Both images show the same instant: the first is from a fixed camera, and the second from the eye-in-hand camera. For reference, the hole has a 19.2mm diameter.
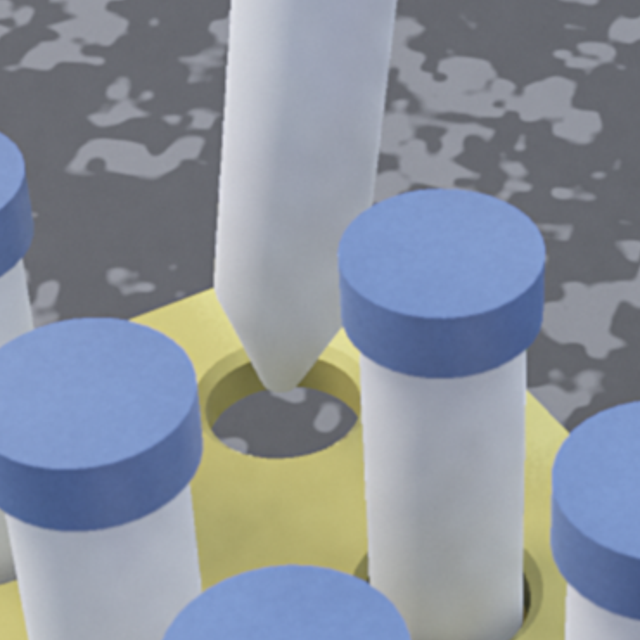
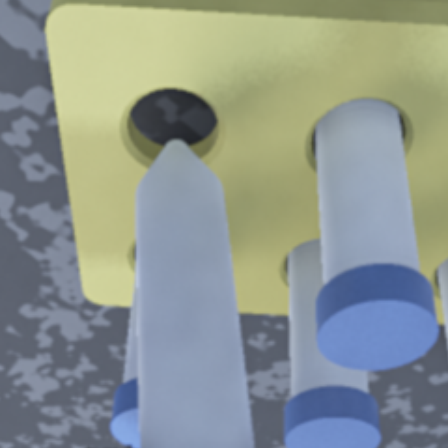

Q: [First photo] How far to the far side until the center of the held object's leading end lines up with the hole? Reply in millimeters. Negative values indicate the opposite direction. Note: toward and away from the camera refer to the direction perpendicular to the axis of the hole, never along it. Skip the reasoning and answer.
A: +1
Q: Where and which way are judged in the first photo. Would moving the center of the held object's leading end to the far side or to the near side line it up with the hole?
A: far side
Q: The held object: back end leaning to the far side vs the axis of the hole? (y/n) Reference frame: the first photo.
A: no
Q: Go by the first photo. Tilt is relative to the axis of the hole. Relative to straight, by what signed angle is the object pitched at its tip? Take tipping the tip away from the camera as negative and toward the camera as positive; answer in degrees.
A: -3°
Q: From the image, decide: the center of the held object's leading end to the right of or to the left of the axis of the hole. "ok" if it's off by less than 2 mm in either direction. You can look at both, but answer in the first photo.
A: ok
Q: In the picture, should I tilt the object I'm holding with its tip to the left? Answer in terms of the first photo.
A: No
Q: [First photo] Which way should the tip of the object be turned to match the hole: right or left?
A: Right
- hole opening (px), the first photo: x=283, y=397
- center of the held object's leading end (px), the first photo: x=280, y=380
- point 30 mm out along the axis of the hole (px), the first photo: x=268, y=205
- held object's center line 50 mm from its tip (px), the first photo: x=310, y=51
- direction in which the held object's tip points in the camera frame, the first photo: [-0.18, 0.74, 0.64]
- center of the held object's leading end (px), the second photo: x=176, y=149
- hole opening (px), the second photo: x=172, y=133
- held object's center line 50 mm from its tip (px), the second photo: x=188, y=334
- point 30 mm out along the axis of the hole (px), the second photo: x=163, y=242
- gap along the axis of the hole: 4 mm
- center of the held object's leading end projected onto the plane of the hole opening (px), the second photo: x=177, y=136
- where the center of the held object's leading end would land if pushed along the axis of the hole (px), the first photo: x=281, y=403
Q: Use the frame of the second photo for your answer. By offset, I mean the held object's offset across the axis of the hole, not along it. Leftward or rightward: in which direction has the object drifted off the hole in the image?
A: Rightward
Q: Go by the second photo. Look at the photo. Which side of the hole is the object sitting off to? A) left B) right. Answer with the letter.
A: B
